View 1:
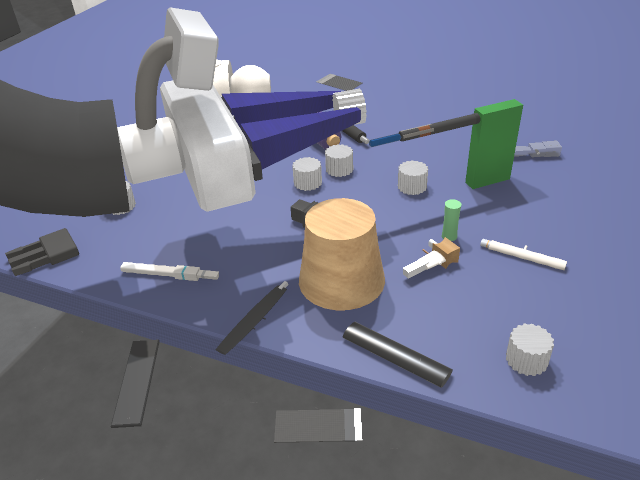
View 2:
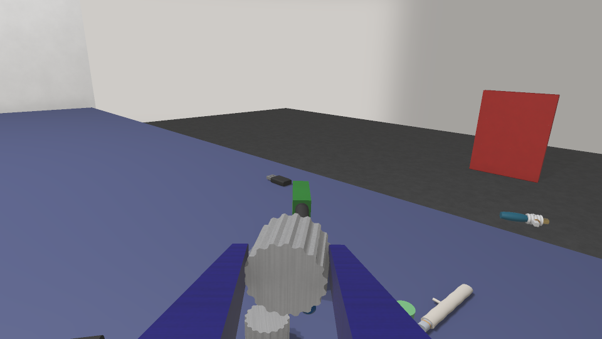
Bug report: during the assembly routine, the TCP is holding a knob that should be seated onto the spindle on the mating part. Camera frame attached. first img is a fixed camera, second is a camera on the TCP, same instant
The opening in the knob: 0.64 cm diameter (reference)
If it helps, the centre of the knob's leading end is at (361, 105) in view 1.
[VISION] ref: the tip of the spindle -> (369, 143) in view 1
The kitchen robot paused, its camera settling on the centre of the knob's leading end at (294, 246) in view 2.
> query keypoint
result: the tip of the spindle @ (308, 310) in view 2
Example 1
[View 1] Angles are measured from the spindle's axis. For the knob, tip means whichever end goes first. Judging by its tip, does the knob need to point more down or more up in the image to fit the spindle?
up
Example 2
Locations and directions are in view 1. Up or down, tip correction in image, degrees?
Up 3°
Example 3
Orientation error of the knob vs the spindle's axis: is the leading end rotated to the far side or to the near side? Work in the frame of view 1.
near side
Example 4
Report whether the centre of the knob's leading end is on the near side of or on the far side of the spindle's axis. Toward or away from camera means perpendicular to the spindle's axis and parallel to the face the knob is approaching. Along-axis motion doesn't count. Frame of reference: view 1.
near side
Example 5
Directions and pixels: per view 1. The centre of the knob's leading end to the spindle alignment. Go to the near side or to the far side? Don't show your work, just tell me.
far side
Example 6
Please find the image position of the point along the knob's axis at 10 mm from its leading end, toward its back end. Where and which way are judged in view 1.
(349, 108)
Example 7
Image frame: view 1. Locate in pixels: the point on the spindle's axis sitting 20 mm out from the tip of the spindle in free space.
(346, 149)
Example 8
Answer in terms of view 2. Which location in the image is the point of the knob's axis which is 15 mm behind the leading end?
(287, 271)
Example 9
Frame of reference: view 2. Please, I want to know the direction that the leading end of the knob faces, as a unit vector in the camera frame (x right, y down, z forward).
[0.13, -0.32, 0.94]
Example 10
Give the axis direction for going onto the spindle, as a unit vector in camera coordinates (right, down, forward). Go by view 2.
[-0.02, -0.30, 0.96]
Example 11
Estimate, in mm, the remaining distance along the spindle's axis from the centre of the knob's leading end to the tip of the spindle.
4 mm
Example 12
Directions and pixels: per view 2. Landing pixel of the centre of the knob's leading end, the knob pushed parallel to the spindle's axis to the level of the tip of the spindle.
(294, 240)
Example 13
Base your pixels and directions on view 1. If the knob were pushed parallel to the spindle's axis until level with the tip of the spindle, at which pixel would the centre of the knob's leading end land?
(366, 104)
